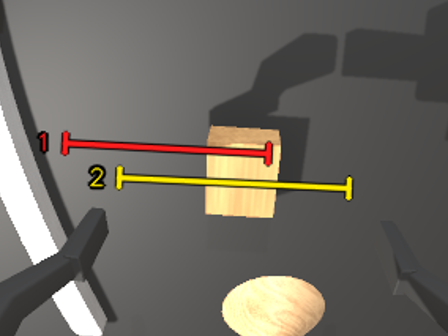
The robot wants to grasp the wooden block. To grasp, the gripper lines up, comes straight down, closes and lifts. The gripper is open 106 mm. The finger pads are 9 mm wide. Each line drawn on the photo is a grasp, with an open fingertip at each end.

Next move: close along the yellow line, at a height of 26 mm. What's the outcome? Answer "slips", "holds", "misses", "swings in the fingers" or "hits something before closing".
misses
